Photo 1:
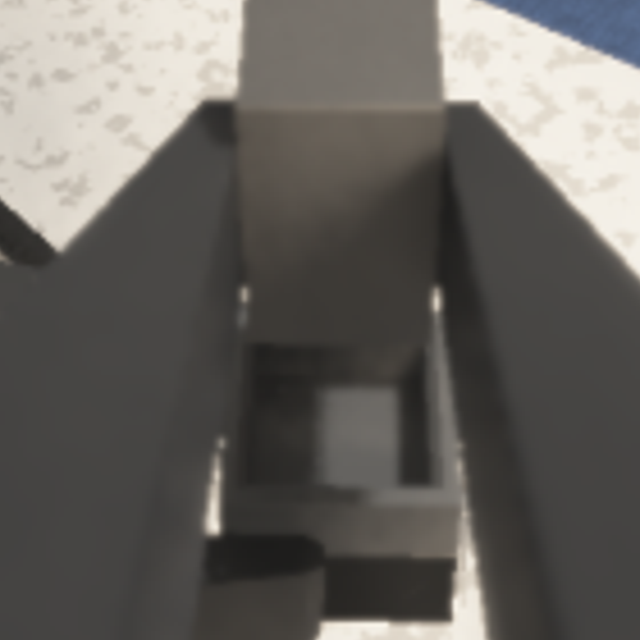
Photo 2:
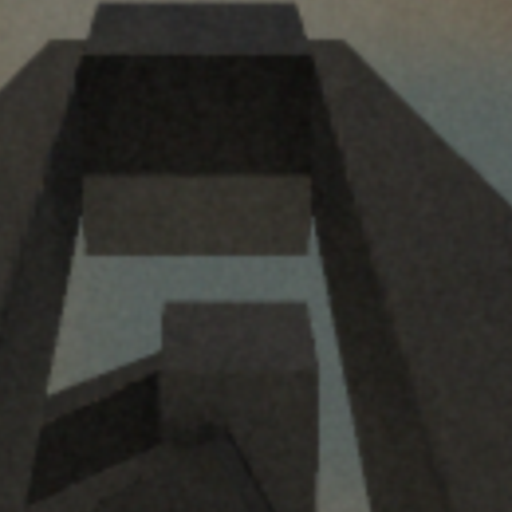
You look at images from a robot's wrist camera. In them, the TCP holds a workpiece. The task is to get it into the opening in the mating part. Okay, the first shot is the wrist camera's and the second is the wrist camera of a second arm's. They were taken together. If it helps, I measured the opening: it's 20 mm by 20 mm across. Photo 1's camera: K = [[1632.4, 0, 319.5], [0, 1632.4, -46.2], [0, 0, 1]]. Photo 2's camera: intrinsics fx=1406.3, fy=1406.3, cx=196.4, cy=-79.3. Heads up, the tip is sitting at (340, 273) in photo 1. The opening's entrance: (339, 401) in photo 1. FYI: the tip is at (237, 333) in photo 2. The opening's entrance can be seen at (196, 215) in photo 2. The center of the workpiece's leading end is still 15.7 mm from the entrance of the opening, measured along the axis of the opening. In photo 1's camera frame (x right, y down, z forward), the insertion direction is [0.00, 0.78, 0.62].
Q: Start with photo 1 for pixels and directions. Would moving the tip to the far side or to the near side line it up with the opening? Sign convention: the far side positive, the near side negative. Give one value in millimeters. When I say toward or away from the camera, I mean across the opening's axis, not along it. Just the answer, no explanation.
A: -5.1

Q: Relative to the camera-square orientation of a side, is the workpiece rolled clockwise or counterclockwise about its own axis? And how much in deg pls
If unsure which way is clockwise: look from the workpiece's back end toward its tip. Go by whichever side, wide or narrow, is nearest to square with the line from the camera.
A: 0 deg

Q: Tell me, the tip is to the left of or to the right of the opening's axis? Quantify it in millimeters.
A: 0.0 mm
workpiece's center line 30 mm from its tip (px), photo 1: (340, 69)
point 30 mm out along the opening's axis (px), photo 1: (340, 218)
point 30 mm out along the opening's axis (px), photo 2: (196, 439)
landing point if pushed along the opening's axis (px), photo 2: (237, 215)
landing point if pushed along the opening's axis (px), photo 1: (339, 364)
